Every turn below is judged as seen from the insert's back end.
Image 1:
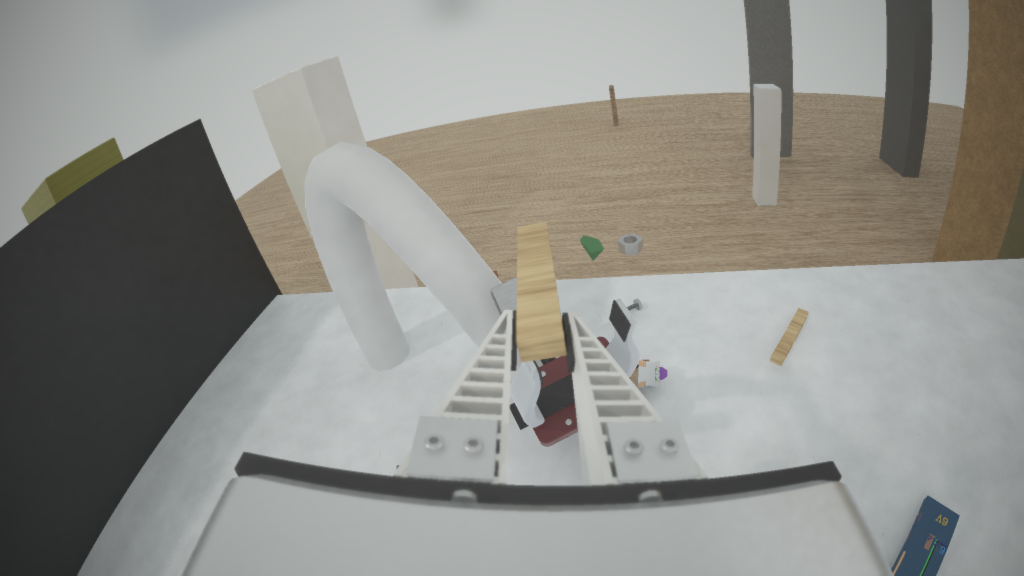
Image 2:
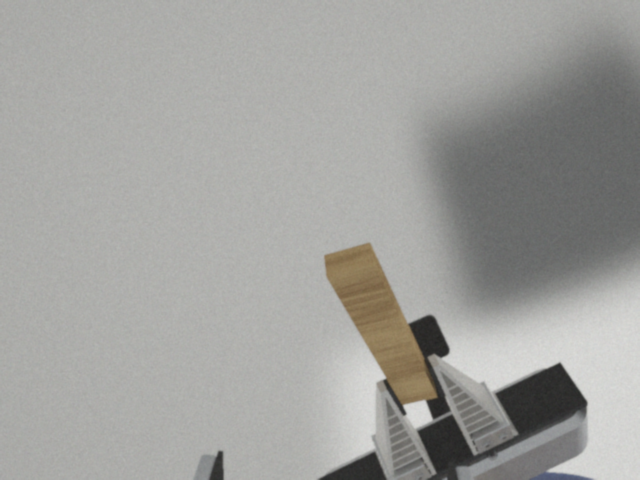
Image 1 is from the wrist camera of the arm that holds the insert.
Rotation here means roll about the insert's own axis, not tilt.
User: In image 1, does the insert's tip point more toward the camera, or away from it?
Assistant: Away
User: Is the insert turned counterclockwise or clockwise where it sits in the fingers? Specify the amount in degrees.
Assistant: 13.7° counterclockwise
